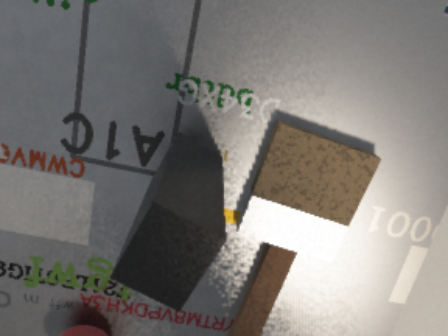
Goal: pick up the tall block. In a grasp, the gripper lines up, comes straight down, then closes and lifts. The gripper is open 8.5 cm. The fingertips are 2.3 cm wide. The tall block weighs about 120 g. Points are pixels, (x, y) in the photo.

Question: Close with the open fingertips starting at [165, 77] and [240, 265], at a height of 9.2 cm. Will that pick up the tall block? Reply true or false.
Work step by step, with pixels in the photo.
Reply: Way in: clear.
The fingers overlap it by 2.8 cm from their tips.
They meet a corner or a slope.
That's too steep for friction to hold.
Answer: false
